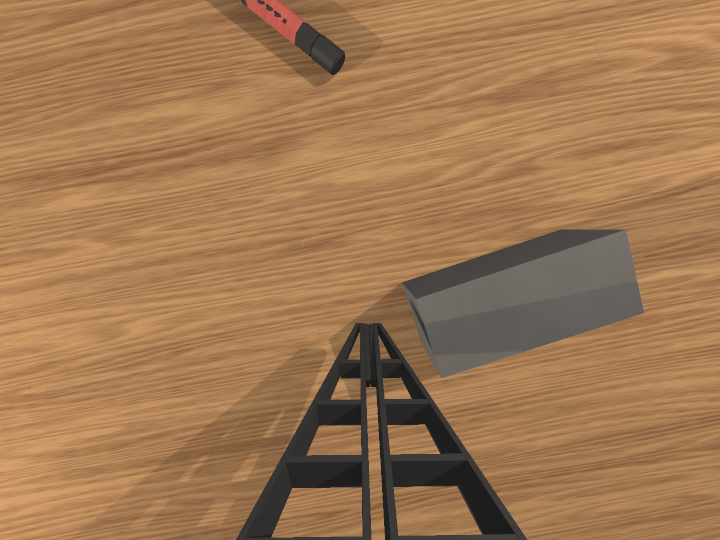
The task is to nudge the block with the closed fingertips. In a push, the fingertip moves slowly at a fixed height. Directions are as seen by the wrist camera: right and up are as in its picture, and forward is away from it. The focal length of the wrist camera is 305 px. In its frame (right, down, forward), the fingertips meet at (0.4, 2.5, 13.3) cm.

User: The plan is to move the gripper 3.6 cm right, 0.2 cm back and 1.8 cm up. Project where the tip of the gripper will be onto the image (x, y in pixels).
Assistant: (451, 286)

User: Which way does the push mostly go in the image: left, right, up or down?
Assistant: right

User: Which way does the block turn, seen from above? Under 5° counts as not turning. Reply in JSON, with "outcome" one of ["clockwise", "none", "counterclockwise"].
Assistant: {"outcome": "clockwise"}

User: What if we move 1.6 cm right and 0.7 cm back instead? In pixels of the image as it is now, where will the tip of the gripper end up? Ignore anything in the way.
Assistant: (406, 330)

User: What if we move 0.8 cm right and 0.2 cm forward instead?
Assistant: (386, 325)
